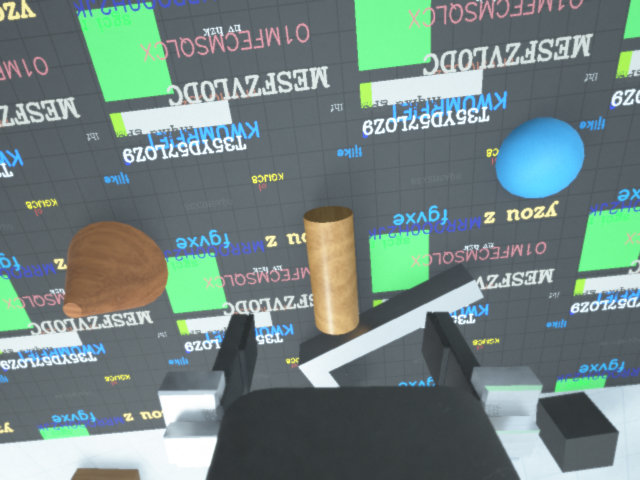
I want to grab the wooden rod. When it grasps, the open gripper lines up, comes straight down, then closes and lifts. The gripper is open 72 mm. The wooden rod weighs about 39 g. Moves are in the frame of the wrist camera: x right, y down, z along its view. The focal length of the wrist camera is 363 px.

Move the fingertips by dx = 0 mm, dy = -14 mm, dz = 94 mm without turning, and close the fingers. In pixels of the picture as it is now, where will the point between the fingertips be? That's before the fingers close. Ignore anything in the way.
(332, 277)

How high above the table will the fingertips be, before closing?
17 mm

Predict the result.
It's held firmly, and lifts cleanly.
